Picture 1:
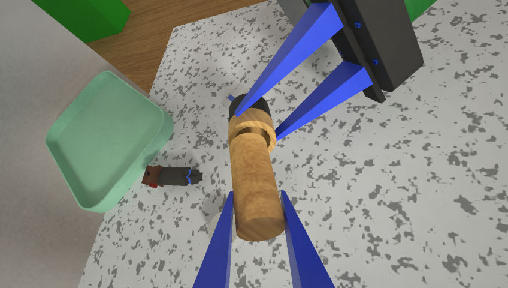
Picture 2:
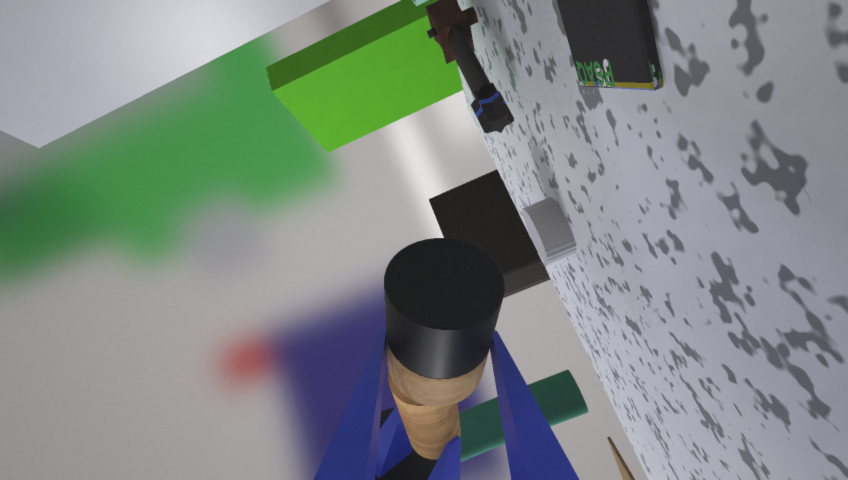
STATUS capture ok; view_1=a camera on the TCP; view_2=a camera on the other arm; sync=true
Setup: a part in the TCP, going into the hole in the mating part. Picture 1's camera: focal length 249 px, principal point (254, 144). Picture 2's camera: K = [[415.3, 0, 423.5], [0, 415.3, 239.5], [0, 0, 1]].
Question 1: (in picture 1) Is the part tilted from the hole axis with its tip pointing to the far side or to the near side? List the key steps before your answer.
If it were straight, the part would be seen about 37° from end-on
It's seen about 45° from end-on
Its tail end leans 45 - 37 = 8° to the far side, so its tip points to the near side
=> near side

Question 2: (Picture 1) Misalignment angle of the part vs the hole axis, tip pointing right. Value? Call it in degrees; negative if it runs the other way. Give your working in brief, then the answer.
Tip at (248, 146)
50 mm back along its center line: (257, 203)
If it were straight, that would be at (252, 196)
The difference has a component of 4.2 px right
At about 1.65 px/mm, that's 4.2 / 1.65 = 2.5 mm
Its tail end leans asin(2.5 / 50) = 3° that way, so its tip points left
=> -3

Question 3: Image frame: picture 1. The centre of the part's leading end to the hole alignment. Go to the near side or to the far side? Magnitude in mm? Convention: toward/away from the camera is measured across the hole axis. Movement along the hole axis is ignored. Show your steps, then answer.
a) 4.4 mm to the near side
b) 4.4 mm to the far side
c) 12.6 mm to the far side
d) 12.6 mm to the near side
Picture 1: tip at (248, 146), hole at (252, 141)
Picture 2: tip at (420, 372), hole at (435, 359)
Let g be the gap along the axis, d the offset away from picture 1's camera, and s the offset to the right in picture 1
s ≈ -3.8 mm
In picture 1 it looks 3.4 mm out along the axis: 0.59 g + 0.81 d + 0.01 s = 3.4
In picture 2 it looks 6.1 mm out along the axis: 0.51 g - 0.56 d + 0.65 s = 6.1
Solving: g = 11.9 mm, d = -4.4 mm
=> b

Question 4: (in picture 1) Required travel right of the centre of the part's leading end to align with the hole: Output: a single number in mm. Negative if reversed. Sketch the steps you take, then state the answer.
Tip at (248, 146), hole at (252, 141)
Gap along the axis ≈ 11.9 mm
Pushed straight in, it lands at (247, 137)
Its miss has a component of 4.7 px left
Scale that way ≈ 1.24 px/mm
Offset = 4.7 / 1.24 = 3.8 mm
=> +3.8
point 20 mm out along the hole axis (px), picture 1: (254, 157)
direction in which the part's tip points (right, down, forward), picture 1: [-0.13, -0.69, 0.71]
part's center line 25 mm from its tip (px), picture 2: (426, 397)
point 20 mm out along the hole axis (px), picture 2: (433, 383)
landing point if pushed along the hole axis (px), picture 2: (421, 358)

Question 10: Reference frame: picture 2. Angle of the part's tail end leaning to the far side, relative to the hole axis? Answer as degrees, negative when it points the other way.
+3

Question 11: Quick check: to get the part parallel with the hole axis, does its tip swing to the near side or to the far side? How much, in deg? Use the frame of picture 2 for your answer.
far side, 3°
